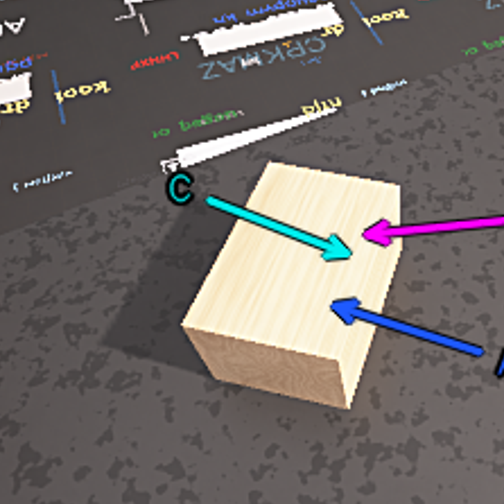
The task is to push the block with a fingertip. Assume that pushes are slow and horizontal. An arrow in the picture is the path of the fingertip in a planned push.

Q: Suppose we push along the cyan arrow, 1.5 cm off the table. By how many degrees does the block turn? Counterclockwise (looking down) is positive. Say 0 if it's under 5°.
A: -50
